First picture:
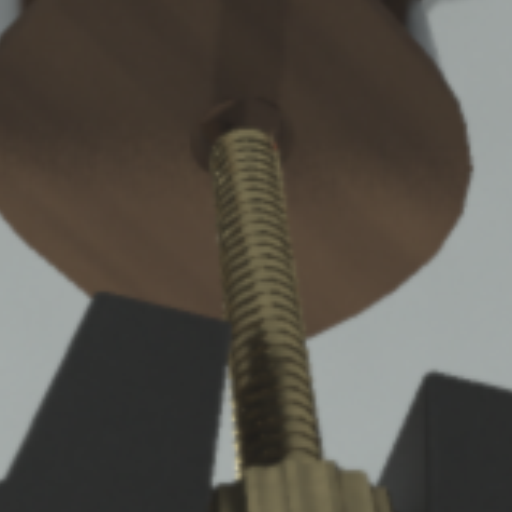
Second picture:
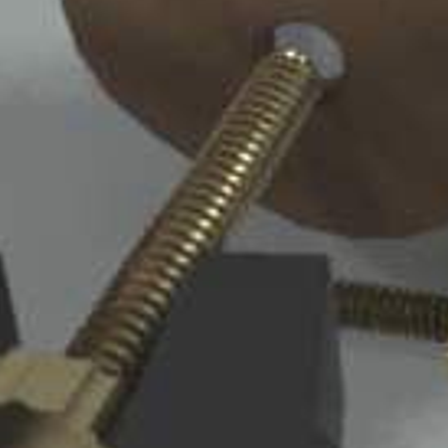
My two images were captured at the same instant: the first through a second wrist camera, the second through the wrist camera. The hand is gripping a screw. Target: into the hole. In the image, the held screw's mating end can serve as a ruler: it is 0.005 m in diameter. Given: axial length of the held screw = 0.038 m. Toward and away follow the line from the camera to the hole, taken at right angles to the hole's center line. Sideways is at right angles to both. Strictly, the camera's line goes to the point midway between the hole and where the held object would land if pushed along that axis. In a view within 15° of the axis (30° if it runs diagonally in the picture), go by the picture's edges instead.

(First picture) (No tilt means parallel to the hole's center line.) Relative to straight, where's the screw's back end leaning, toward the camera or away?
It's leaning toward the camera.

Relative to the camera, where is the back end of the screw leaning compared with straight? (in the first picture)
Toward the camera
